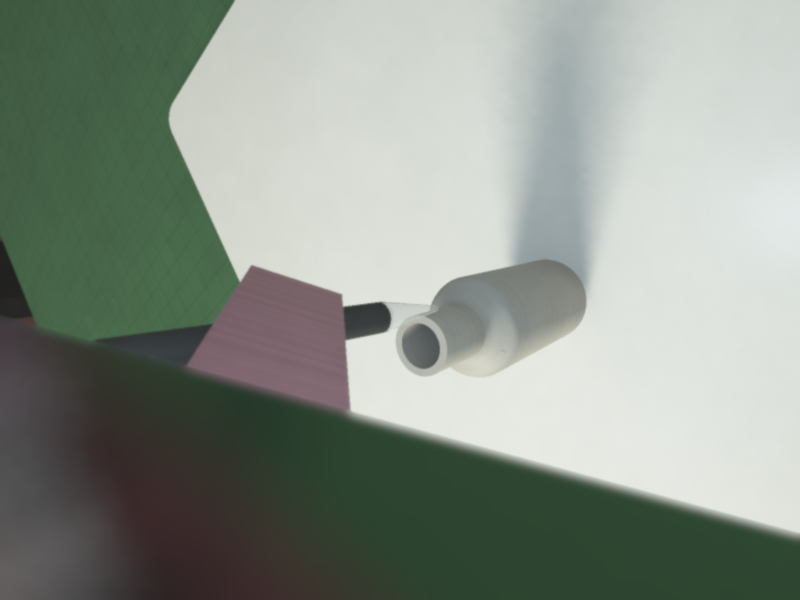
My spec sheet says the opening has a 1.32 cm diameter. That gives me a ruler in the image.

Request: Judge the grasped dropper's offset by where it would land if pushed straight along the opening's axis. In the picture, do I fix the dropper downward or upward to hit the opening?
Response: Fix it downward in the picture.
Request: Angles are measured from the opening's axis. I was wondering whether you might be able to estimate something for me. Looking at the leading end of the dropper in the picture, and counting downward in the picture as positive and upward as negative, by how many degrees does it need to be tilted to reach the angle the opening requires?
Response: -3.9°
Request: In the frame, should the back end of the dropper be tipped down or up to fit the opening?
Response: down
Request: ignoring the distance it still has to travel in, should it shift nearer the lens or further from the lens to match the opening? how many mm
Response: further from the lens, 15.8 mm
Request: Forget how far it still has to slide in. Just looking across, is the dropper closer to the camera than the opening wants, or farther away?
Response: closer
